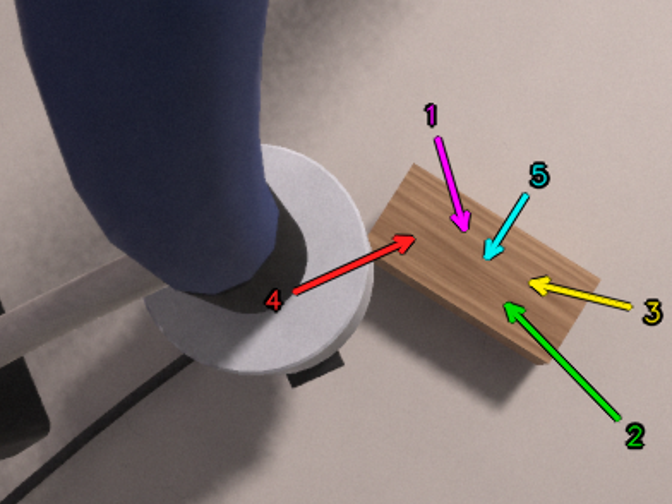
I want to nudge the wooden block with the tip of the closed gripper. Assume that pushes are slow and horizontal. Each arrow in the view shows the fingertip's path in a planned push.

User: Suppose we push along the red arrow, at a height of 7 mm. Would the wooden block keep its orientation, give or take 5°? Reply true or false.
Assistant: false
